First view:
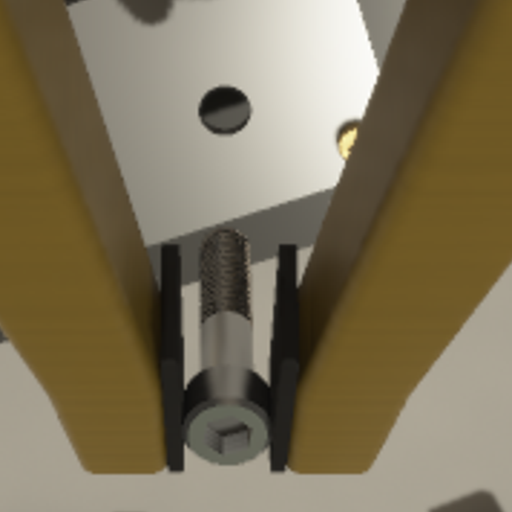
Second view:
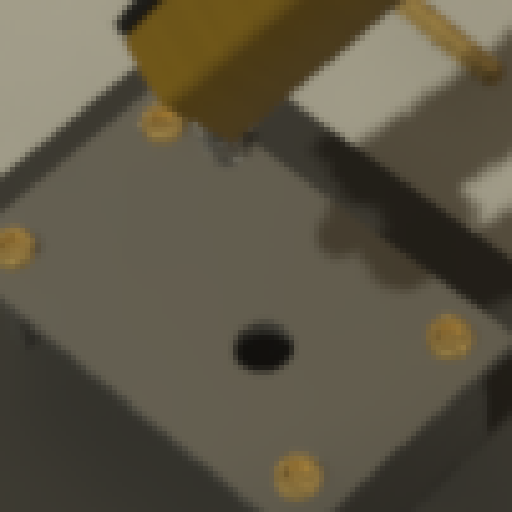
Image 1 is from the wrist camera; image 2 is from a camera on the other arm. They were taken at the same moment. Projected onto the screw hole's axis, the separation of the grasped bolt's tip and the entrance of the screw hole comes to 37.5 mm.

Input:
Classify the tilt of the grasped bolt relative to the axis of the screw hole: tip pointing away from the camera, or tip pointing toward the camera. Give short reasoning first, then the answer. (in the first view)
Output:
If it were straight, the grasped bolt would be seen about 29° from end-on
It's seen about 35° from end-on
Its tail end leans 35 - 29 = 6° away from the camera, so its tip points toward the camera
So: toward
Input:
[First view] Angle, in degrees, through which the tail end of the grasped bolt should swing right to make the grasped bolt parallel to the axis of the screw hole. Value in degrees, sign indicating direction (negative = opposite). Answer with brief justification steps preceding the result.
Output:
Tip at (225, 247)
30 mm back along its center line: (227, 415)
If it were straight, that would be at (225, 391)
The difference has a component of 1.4 px right
At about 9.71 px/mm, that's 1.4 / 9.71 = 0.1 mm
Its tail end leans asin(0.1 / 30) = 0° that way
So: 0
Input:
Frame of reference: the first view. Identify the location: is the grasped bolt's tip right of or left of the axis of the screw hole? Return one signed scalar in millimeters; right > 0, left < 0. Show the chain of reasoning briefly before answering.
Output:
Tip at (225, 247), screw hole at (224, 110)
Gap along the axis ≈ 37.5 mm
Pushed straight in, it lands at (224, 110)
Its miss has a component of 0.0 px left
Scale that way ≈ 7.42 px/mm
Offset = 0.0 / 7.42 = 0.0 mm
So: 0.0
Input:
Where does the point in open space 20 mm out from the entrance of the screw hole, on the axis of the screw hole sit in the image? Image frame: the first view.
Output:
(225, 178)
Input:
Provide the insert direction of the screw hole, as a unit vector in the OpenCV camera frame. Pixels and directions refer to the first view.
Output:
[0.01, -0.60, 0.80]
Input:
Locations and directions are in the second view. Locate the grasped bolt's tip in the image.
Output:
(229, 143)
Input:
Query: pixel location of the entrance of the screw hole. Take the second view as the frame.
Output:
(263, 347)
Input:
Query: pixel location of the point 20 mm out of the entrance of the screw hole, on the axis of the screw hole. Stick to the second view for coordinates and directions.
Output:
(246, 244)
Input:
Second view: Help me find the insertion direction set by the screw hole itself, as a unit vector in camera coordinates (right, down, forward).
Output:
[0.07, 0.49, 0.87]
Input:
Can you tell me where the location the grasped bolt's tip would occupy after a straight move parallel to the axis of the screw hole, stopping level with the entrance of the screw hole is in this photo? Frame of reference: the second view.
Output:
(263, 347)
